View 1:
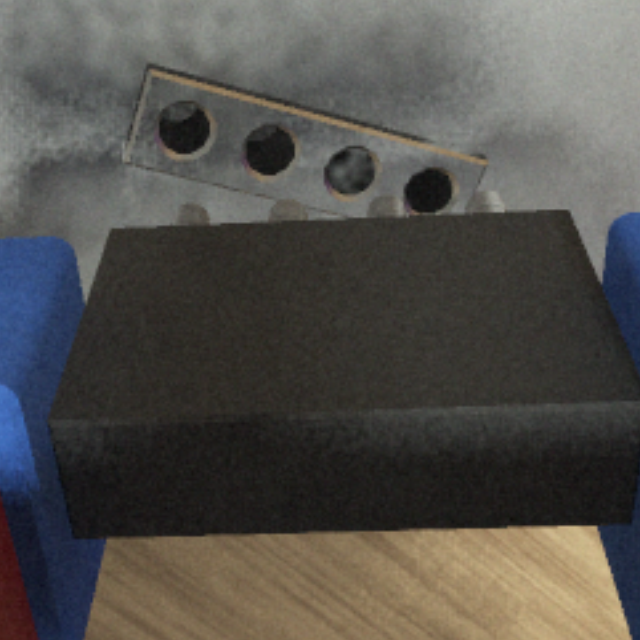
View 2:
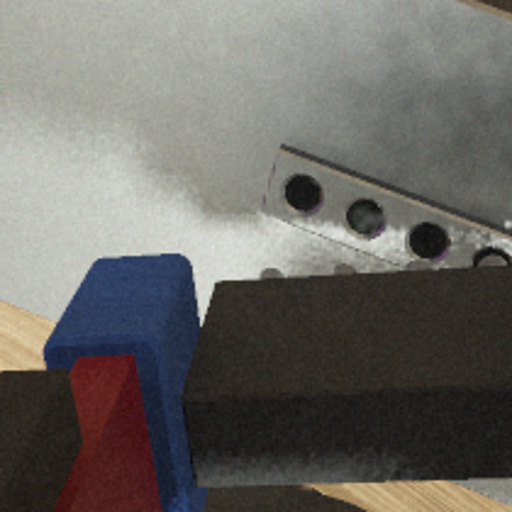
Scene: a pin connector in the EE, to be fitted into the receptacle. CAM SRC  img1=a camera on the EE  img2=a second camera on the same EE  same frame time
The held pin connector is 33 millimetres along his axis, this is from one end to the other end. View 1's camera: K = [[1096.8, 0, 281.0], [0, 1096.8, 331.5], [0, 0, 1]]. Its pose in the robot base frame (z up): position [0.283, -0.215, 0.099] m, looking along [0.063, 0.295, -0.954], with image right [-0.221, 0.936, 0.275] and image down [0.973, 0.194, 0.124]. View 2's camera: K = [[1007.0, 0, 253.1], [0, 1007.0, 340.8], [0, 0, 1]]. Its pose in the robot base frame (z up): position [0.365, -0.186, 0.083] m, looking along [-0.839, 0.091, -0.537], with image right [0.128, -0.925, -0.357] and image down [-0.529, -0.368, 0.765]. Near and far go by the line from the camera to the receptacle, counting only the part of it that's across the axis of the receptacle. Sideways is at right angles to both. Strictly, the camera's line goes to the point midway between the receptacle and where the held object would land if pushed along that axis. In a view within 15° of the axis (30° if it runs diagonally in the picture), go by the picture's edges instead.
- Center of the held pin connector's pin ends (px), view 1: (337, 214)
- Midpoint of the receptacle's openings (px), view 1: (312, 163)
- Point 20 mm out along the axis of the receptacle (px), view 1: (363, 260)
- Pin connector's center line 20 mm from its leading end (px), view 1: (342, 351)
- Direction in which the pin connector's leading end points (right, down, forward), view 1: [0.03, -0.55, 0.84]
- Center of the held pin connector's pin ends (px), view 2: (380, 274)
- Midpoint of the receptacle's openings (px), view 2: (395, 231)
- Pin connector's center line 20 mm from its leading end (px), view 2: (384, 362)
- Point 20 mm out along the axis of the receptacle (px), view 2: (364, 311)
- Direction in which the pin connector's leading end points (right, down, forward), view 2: [0.09, -0.46, 0.88]
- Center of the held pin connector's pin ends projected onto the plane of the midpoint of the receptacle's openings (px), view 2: (397, 231)
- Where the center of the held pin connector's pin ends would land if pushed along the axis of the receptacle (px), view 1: (310, 163)
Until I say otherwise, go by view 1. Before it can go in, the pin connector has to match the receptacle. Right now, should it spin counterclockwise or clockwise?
clockwise
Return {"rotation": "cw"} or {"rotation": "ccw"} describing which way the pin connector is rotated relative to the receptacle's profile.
{"rotation": "ccw"}
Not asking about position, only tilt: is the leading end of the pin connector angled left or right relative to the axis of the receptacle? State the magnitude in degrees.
11.3° right
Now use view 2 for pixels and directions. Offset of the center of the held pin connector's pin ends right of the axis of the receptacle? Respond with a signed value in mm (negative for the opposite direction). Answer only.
0
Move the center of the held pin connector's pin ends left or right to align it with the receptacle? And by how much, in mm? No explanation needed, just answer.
0 mm
